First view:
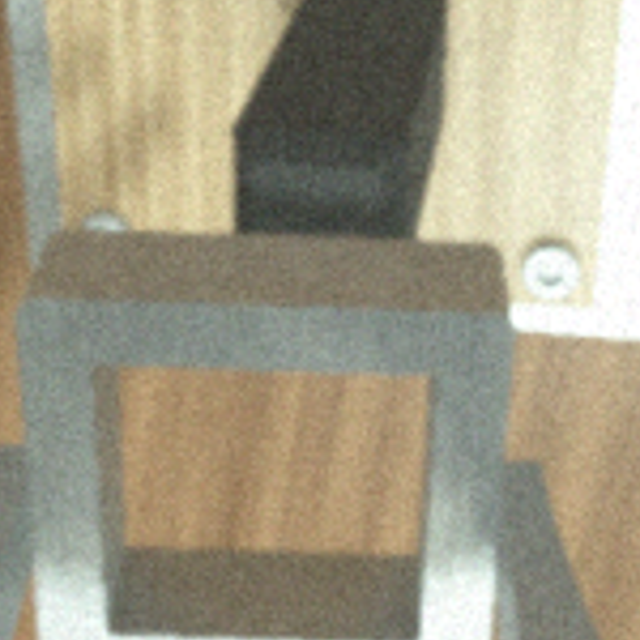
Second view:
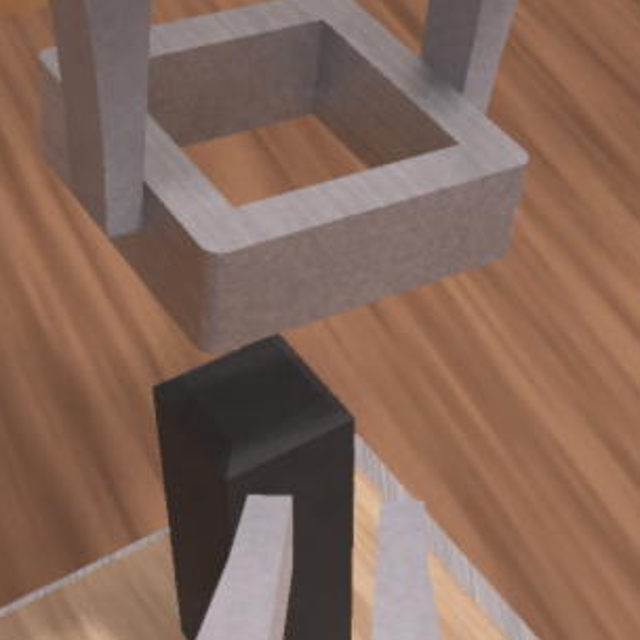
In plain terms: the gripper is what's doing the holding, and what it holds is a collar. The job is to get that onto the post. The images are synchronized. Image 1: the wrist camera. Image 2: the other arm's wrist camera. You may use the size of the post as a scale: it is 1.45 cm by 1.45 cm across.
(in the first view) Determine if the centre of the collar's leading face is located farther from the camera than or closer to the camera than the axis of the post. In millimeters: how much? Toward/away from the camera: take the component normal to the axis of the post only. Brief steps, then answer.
The first view: leading end at [273, 427], post at [315, 224]
The second view: leading end at [272, 204], post at [252, 388]
Let g be the gap along the axis, d the offset away from the first view's camera, and s the offset to the right in the first view
s ≈ 2.0 mm
In the first view it looks 14.1 mm out along the axis: 0.45 g + 0.89 d - 0.02 s = 14.1
In the second view it looks 15.6 mm out along the axis: 0.69 g - 0.71 d + 0.15 s = 15.6
Solving: g = 25.3 mm, d = 3.1 mm
So: 3.1 mm farther
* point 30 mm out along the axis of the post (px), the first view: [245, 417]
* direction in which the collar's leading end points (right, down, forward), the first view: [0.02, -0.47, 0.88]
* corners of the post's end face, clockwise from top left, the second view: [178, 377], [270, 335], [326, 399], [232, 444]
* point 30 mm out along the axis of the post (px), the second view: [239, 143]
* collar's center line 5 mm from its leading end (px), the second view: [277, 155]
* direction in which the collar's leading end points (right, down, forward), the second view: [-0.13, 0.75, 0.65]
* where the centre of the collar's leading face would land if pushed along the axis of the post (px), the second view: [280, 406]
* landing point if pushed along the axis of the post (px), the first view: [327, 264]
